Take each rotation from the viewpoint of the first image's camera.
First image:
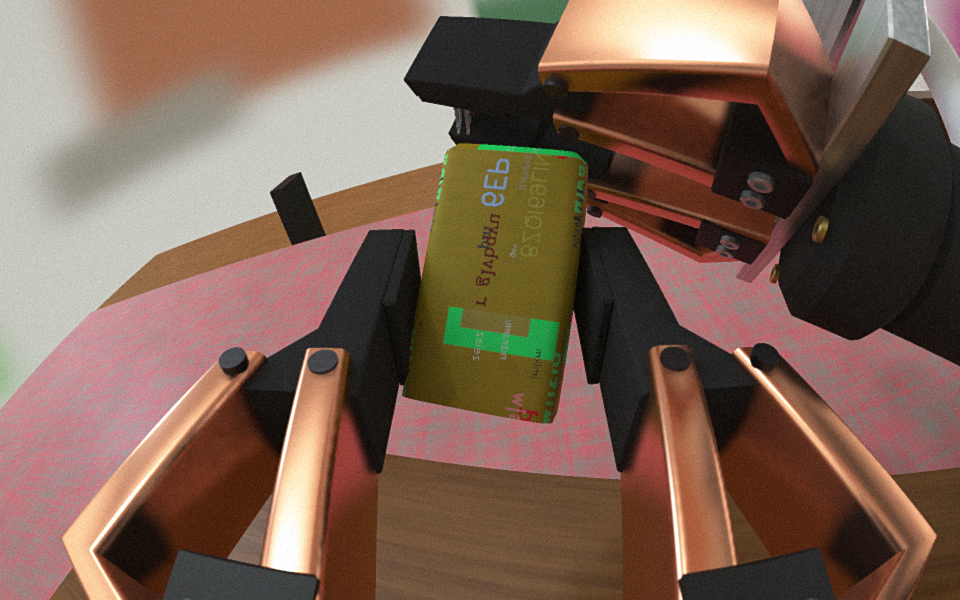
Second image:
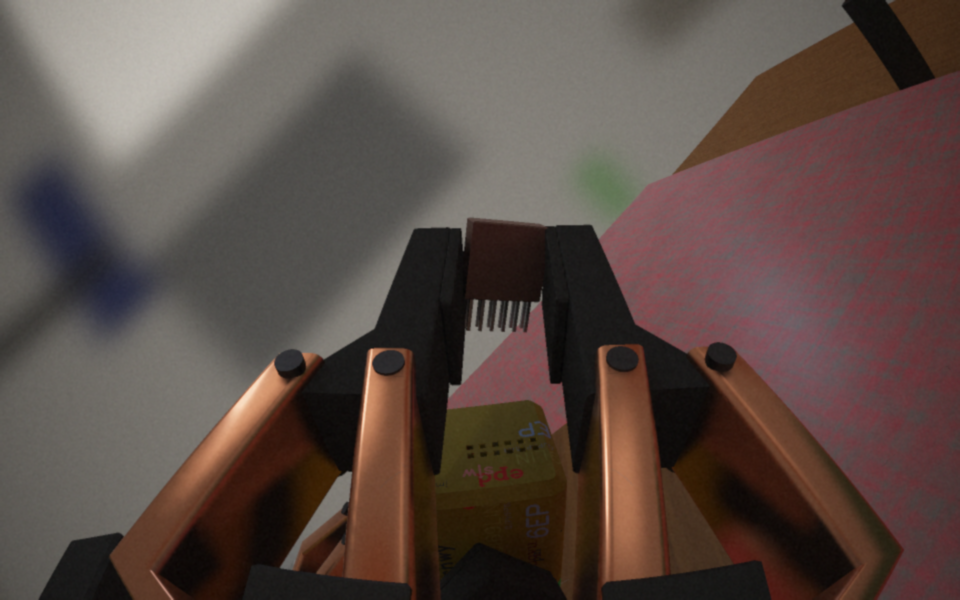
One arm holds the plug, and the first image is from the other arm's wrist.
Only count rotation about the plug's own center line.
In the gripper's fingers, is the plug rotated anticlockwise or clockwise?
clockwise

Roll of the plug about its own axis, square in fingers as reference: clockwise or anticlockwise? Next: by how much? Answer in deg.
clockwise, 15.6 deg
